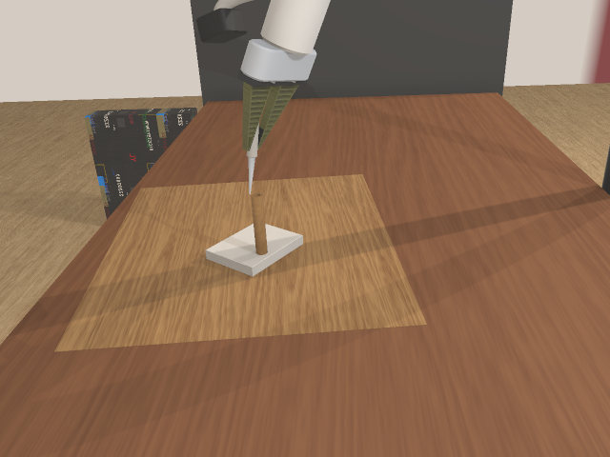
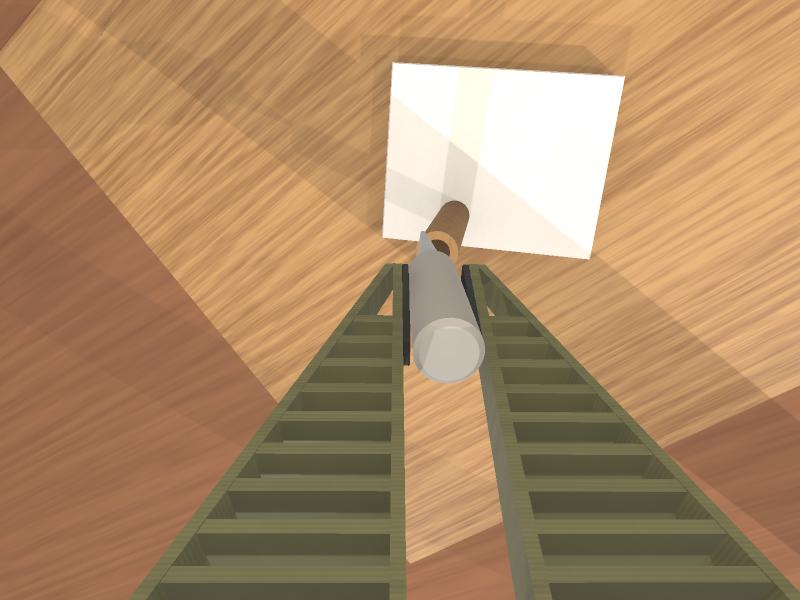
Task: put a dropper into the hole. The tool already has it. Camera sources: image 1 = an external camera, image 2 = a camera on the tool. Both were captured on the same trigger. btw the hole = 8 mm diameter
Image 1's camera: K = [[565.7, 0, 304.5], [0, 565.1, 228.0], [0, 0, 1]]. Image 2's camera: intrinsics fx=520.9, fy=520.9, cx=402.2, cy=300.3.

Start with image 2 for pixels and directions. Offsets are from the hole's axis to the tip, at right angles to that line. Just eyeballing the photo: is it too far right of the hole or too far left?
It's too far left.

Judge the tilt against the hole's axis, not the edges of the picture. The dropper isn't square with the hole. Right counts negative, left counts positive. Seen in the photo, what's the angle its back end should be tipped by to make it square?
10°

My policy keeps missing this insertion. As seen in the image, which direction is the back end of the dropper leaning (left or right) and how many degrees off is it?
Right, 10 degrees

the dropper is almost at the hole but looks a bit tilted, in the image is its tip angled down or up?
its tip is angled up.

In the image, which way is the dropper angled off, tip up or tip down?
Tip up

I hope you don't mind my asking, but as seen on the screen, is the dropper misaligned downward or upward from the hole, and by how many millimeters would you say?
Upward, 6.1 mm
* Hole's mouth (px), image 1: [256, 195]
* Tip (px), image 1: [249, 193]
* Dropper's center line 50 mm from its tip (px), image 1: [252, 147]
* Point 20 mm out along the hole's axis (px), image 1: [255, 177]
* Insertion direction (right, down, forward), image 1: [0.04, 0.90, 0.44]
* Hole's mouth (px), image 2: [436, 252]
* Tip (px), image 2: [422, 233]
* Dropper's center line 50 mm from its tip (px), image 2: [434, 287]
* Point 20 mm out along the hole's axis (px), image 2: [428, 268]
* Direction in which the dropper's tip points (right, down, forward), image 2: [-0.01, -0.35, 0.94]
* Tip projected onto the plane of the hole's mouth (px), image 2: [423, 232]
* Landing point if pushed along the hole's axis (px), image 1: [249, 195]
